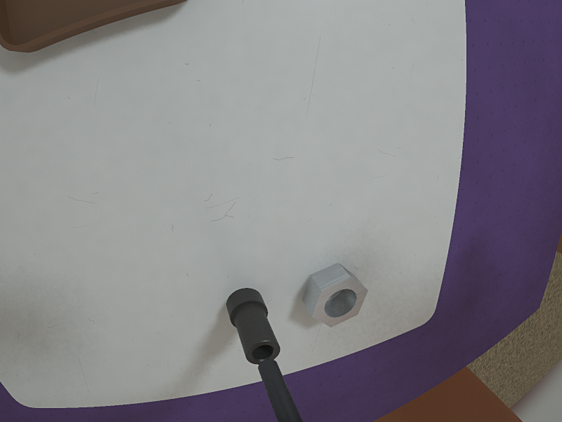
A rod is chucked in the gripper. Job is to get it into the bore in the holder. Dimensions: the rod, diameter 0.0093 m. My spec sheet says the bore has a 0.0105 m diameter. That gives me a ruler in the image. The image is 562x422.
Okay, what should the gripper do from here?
It's lined up and straight, so slide it straight in.
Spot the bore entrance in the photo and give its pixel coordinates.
[263, 353]
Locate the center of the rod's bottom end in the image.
[267, 364]
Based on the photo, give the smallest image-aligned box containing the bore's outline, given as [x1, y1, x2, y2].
[252, 345, 273, 360]
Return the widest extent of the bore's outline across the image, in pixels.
22
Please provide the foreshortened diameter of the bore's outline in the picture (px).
14
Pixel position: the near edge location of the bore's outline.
[260, 346]
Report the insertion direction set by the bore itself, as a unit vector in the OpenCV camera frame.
[-0.32, -0.29, 0.90]
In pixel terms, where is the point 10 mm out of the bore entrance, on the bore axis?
[269, 368]
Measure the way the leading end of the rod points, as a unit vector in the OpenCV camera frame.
[-0.32, -0.29, 0.90]
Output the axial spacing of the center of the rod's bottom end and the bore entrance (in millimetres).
7.9
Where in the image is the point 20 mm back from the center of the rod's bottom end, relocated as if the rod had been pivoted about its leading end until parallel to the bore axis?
[280, 397]
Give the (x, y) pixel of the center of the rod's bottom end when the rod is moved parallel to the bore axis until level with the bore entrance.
[262, 353]
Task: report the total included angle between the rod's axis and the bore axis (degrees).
0
